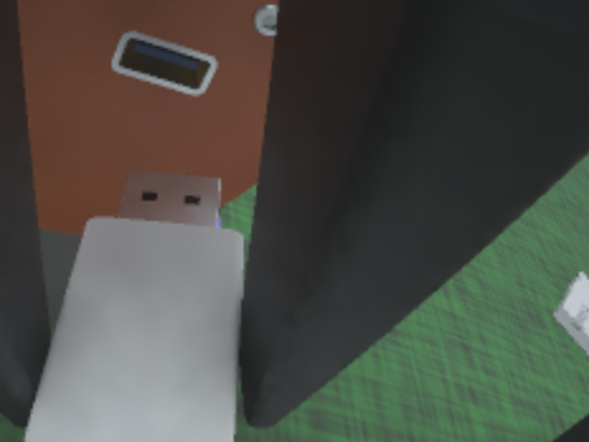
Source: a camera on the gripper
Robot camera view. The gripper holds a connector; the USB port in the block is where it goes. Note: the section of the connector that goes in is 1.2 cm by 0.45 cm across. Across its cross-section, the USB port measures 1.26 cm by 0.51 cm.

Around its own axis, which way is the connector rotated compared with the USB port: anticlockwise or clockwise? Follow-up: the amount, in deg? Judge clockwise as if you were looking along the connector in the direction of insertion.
anticlockwise, 20 deg
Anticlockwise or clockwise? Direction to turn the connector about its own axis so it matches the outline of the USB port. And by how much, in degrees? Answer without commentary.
clockwise, 20 deg
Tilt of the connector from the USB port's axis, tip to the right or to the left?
right
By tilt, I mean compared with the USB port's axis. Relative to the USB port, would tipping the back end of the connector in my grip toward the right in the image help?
Yes
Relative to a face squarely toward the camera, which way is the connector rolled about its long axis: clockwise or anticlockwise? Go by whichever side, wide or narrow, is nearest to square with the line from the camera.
anticlockwise
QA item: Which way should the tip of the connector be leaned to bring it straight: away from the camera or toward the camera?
The tip should be leaned 4° toward the camera.
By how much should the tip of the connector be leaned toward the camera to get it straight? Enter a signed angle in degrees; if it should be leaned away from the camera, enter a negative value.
4°
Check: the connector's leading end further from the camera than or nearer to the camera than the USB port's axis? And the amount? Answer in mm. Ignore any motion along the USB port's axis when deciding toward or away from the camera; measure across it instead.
further, 8.4 mm
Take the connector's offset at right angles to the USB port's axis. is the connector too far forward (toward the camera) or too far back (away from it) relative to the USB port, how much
too far back, 8.4 mm
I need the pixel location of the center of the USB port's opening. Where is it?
(164, 63)
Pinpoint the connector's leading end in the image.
(174, 187)
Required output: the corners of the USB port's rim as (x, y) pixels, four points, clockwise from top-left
(129, 36), (211, 62), (198, 90), (117, 66)
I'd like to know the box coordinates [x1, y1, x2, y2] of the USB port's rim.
[117, 36, 211, 90]
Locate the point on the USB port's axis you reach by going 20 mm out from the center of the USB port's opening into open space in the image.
(173, 139)
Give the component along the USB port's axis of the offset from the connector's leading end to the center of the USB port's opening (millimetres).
18.9 mm
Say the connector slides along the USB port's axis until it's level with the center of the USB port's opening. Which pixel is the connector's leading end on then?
(166, 112)
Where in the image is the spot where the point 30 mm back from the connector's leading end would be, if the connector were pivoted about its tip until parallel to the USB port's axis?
(191, 369)
